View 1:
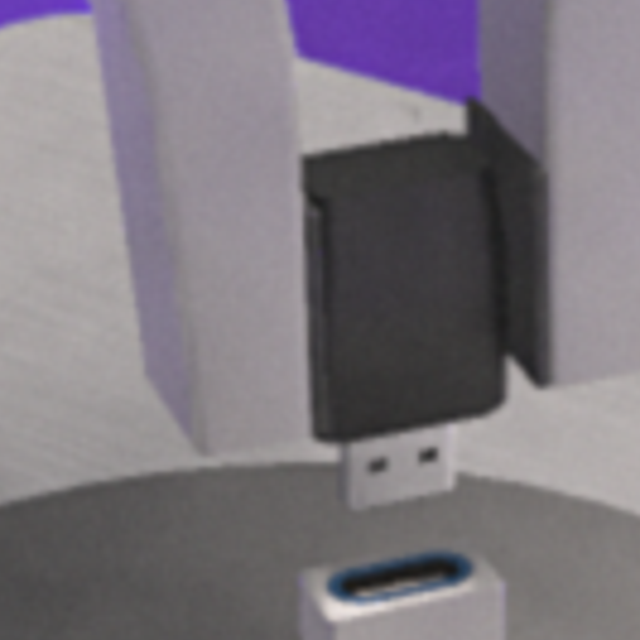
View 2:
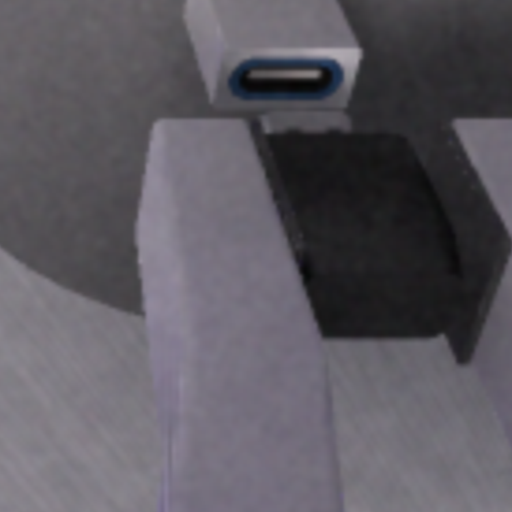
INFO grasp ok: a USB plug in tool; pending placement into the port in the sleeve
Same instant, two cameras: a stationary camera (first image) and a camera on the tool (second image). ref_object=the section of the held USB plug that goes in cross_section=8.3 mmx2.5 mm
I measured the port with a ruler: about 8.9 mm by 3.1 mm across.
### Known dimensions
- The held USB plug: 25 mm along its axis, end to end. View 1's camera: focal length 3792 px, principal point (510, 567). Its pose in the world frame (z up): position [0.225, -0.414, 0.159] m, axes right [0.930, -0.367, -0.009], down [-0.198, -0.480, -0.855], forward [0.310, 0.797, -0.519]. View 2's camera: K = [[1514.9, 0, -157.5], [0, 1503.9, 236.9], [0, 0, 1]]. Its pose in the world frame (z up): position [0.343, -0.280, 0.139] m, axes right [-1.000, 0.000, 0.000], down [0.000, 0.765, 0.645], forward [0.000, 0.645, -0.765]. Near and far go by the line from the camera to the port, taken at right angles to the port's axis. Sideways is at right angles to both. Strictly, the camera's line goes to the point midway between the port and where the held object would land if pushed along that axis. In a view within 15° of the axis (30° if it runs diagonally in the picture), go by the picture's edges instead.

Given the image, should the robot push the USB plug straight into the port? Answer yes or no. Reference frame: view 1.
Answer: Yes. It's lined up and straight, so guide it straight in.

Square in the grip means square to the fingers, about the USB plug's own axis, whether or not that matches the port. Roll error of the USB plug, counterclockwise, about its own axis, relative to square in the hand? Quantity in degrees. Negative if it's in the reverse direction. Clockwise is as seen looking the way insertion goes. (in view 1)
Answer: 0.0

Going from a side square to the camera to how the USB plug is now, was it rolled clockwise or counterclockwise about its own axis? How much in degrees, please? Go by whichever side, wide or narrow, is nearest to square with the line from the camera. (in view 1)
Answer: 19.3 degrees counterclockwise
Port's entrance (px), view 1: (400, 578)
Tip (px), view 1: (398, 494)
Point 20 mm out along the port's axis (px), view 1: (393, 325)
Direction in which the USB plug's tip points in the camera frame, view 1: [0.01, 0.85, 0.52]
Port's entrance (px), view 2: (286, 79)
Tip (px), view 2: (302, 120)
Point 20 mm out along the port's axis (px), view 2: (338, 211)
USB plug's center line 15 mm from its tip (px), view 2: (344, 225)
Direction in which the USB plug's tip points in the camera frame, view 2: [0.00, -0.64, 0.76]
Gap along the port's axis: 6.8 mm
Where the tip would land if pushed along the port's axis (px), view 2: (286, 79)
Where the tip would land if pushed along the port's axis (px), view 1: (400, 578)

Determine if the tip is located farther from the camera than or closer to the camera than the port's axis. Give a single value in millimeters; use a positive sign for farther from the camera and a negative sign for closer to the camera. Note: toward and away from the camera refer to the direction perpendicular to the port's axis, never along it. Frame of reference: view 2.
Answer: 0.0

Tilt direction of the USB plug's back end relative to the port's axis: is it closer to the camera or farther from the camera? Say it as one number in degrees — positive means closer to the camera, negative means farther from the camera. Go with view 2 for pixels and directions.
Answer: 0.0
